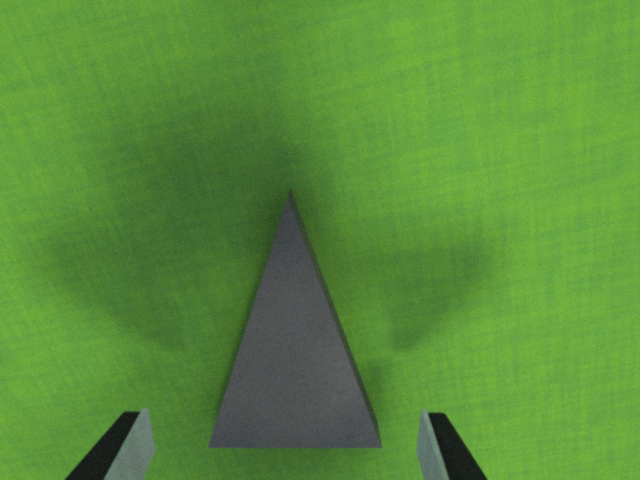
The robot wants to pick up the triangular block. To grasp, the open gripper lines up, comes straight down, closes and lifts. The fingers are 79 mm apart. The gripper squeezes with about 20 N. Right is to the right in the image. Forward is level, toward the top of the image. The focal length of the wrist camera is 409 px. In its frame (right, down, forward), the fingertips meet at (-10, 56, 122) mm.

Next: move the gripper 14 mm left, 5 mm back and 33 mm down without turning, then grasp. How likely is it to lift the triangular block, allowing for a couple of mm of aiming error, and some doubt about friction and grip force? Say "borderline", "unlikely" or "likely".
borderline

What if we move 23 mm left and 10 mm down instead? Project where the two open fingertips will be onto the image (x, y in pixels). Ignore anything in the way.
(92, 403) and (339, 404)

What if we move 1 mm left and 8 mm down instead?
(158, 409) and (408, 410)

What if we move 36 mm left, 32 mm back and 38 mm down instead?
(111, 416) and (303, 416)

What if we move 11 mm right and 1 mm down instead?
(188, 425) and (452, 426)

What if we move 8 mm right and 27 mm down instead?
(204, 368) and (424, 369)
